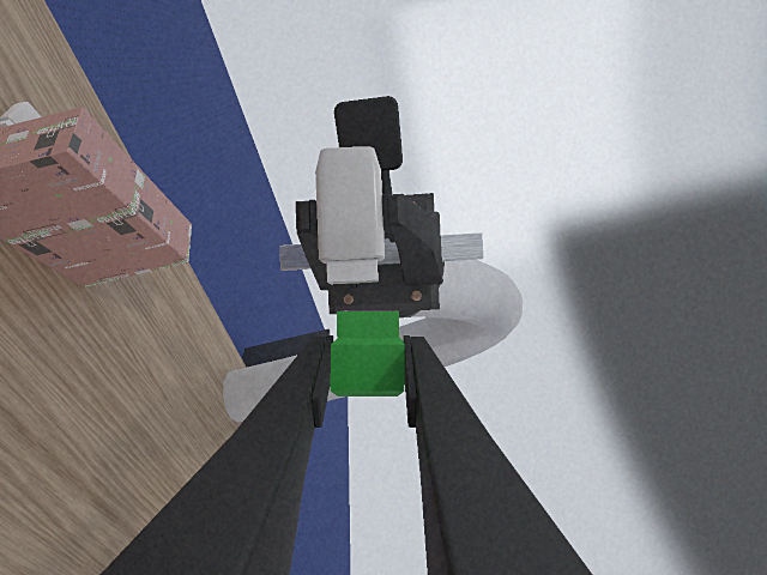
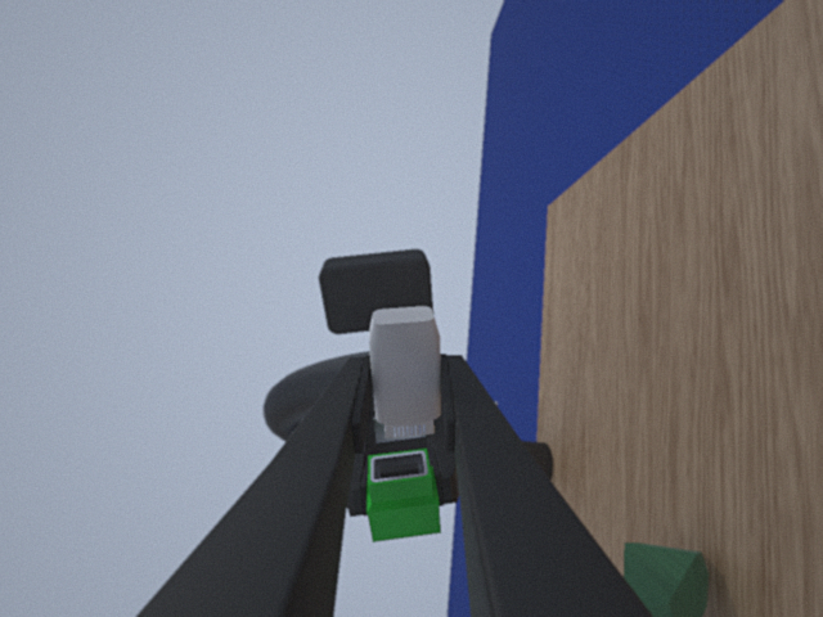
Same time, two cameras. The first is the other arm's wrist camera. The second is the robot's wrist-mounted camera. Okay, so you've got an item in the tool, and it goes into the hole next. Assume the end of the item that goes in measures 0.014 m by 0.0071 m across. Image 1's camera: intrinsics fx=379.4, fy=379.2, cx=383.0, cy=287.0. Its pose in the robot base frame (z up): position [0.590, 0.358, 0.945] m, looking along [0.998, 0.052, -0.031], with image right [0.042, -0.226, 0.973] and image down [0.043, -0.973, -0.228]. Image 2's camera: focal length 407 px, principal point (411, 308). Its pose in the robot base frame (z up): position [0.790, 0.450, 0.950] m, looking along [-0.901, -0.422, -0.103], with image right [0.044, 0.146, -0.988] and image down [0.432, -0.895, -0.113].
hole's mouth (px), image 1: (368, 311)
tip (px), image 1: (353, 282)
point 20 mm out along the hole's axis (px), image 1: (368, 244)
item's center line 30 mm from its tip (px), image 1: (348, 178)
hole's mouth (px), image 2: (398, 466)
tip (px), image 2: (408, 428)
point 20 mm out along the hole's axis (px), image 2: (391, 411)
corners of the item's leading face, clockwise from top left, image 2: (384, 422), (430, 417), (433, 434), (385, 439)
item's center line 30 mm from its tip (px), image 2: (404, 340)
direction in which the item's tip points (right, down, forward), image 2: [0.03, 0.90, 0.43]
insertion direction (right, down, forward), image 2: [0.08, 0.90, 0.43]
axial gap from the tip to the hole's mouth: 8.3 mm
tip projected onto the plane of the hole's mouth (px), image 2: (410, 449)
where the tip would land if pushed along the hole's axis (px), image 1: (353, 311)
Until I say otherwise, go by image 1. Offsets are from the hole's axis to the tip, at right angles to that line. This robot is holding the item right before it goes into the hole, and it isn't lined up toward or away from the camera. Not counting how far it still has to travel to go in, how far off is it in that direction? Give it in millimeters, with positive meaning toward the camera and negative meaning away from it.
+5.7 mm
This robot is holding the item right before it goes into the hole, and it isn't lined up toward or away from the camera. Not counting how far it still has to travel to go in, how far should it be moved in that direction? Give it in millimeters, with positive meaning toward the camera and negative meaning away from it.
-5.7 mm
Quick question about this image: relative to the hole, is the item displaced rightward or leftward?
It's displaced leftward.
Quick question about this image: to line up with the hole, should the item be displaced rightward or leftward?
It should be displaced rightward.
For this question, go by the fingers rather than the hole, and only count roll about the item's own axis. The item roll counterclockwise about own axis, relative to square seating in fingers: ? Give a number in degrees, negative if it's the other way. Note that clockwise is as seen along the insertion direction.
6
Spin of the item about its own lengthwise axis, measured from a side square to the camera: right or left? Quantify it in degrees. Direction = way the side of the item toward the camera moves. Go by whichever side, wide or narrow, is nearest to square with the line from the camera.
left, 4 degrees
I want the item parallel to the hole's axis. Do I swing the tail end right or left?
right
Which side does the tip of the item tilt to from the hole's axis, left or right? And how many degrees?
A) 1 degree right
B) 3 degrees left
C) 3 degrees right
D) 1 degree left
C
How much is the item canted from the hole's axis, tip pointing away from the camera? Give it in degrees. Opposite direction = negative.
0
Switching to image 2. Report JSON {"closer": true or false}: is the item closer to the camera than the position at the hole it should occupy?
{"closer": false}
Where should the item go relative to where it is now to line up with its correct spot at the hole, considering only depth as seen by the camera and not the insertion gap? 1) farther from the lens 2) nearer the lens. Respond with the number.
2
